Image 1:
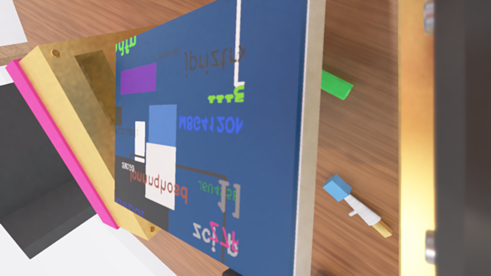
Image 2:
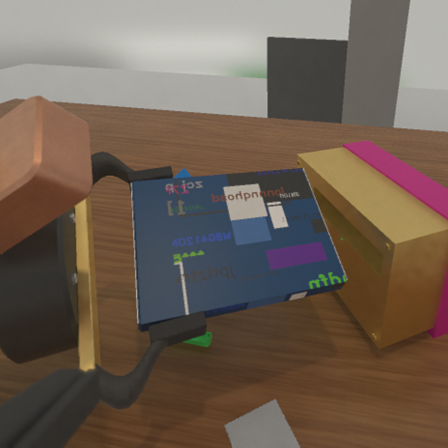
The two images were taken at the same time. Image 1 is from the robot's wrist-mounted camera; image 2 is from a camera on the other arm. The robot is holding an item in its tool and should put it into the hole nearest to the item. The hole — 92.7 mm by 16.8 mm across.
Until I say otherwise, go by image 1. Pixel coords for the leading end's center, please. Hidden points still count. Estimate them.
x=124, y=124
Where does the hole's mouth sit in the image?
x=124, y=124
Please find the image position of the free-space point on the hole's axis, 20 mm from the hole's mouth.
x=140, y=123
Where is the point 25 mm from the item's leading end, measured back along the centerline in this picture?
x=145, y=126
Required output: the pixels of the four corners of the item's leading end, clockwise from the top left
x=116, y=46, x=133, y=50, x=131, y=196, x=115, y=199
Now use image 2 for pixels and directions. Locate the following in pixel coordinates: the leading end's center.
x=321, y=223
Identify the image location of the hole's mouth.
x=342, y=225
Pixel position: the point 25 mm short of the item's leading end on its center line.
x=286, y=228
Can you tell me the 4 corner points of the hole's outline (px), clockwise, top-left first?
x=314, y=185, x=383, y=255, x=380, y=277, x=313, y=204
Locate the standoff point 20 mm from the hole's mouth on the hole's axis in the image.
x=317, y=231
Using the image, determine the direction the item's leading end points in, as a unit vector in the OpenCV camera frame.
[0.93, -0.06, 0.37]
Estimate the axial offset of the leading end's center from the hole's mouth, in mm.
19.1
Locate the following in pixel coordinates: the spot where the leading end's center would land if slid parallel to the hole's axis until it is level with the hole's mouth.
x=346, y=217
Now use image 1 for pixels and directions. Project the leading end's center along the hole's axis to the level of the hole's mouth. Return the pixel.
x=109, y=125
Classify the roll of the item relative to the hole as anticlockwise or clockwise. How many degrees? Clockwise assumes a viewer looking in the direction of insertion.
26° clockwise
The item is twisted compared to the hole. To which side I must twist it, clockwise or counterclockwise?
Counterclockwise
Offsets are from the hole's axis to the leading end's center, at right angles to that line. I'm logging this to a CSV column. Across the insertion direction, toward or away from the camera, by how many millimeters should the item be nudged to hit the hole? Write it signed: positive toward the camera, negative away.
-9.5
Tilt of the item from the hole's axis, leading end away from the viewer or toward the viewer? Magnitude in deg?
3° away
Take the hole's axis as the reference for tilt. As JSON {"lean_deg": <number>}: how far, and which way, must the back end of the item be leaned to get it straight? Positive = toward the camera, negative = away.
{"lean_deg": -3}
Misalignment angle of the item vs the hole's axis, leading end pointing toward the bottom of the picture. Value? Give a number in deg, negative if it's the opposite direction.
-4
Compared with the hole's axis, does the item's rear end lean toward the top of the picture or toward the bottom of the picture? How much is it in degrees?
4° down
